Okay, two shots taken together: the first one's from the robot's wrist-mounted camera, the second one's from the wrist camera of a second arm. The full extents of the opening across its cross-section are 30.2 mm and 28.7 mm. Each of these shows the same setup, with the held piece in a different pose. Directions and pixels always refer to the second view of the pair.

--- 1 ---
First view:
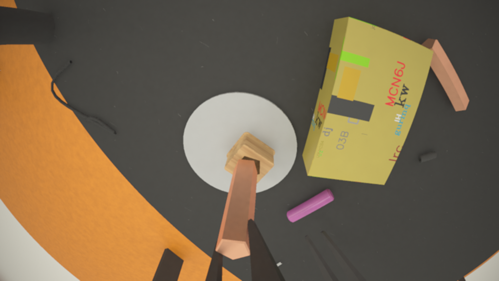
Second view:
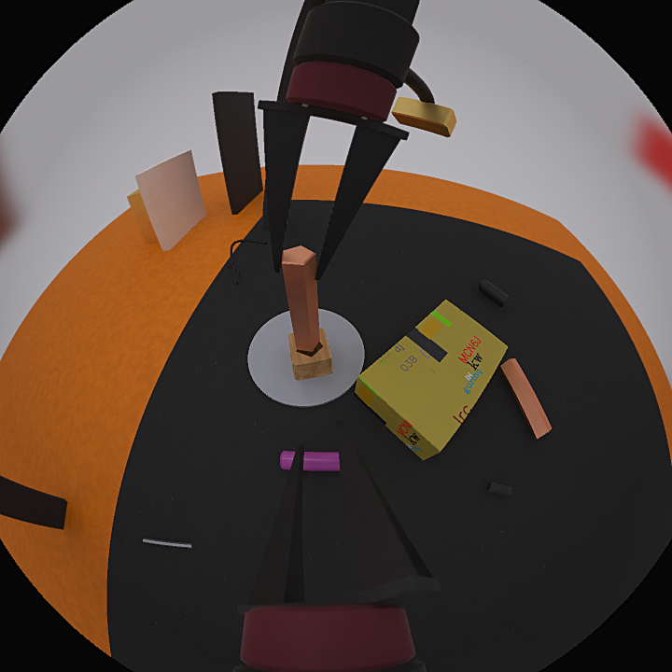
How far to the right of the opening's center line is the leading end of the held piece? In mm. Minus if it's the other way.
-2
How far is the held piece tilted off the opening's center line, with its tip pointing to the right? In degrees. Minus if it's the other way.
0
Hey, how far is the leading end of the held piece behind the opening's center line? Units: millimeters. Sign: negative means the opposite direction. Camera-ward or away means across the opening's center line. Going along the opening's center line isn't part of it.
3
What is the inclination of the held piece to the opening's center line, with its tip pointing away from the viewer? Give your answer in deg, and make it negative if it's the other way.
0
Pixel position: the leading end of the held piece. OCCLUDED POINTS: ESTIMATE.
x=306, y=342

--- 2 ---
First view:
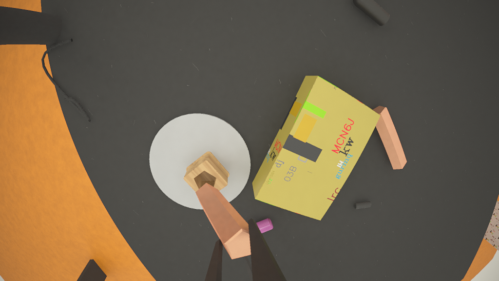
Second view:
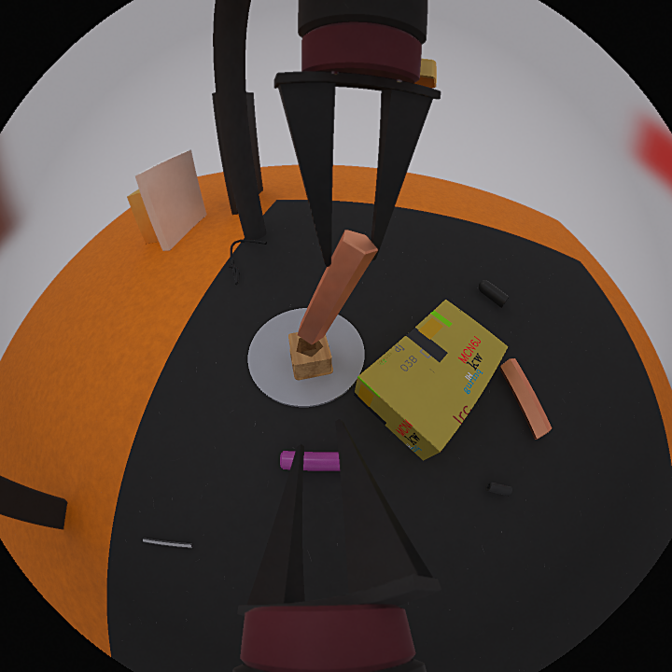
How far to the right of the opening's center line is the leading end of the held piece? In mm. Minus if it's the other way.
2
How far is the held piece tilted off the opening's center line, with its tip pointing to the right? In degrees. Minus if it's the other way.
-21
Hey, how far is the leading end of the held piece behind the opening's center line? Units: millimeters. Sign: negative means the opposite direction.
-5
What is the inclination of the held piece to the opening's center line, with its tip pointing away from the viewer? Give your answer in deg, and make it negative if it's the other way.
4
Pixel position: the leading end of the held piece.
x=309, y=333
